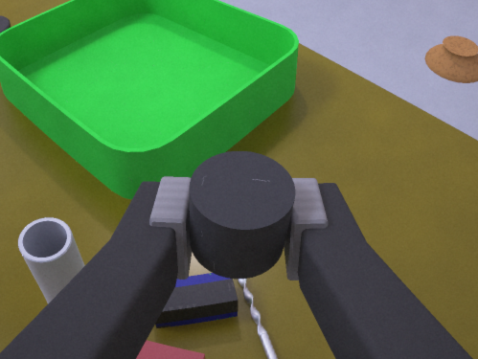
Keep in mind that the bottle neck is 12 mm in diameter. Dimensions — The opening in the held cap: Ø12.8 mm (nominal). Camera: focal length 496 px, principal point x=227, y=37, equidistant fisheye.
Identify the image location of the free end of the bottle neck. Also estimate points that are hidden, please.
x=44, y=238
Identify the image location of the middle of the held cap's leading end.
x=236, y=240
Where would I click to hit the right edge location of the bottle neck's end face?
x=71, y=233
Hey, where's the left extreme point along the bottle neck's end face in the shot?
x=17, y=243
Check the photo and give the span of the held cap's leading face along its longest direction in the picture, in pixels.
94 px
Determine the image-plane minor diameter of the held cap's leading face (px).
74 px
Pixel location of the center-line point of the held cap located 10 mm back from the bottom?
x=240, y=207
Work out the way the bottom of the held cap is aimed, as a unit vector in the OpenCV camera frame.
[-0.05, 0.86, 0.52]
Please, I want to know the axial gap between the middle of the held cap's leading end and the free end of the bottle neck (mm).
6 mm
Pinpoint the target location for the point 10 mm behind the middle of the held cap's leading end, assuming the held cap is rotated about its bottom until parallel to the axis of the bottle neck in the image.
x=237, y=207
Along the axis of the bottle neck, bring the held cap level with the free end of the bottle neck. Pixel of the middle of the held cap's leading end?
x=236, y=258
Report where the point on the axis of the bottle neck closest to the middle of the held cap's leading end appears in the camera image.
x=36, y=220
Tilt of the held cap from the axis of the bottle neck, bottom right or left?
left
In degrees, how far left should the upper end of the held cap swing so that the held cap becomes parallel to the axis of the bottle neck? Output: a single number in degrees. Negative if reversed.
+3
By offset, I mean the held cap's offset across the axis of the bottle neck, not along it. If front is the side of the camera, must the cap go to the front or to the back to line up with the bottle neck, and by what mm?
To the back, 15 mm.
